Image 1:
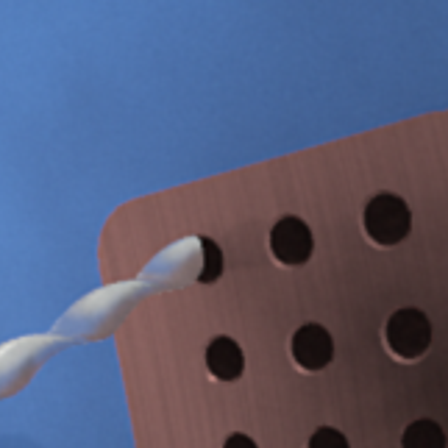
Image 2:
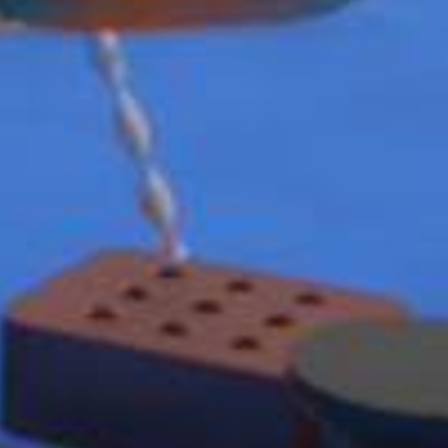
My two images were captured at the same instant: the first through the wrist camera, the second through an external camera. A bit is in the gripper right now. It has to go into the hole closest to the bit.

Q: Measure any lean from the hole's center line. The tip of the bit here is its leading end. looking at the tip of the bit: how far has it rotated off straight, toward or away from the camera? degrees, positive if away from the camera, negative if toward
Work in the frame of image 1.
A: -17°
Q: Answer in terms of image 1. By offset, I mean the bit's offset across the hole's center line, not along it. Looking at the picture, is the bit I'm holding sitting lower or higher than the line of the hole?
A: higher
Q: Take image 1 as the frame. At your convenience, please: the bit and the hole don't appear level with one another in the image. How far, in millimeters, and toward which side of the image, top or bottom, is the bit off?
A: Toward the top, 1.0 mm
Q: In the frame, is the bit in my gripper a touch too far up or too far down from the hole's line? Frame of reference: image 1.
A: up
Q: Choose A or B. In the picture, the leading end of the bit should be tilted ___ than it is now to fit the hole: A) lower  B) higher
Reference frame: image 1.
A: A
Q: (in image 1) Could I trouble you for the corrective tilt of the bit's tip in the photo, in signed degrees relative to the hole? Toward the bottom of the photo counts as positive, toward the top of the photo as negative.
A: +12°
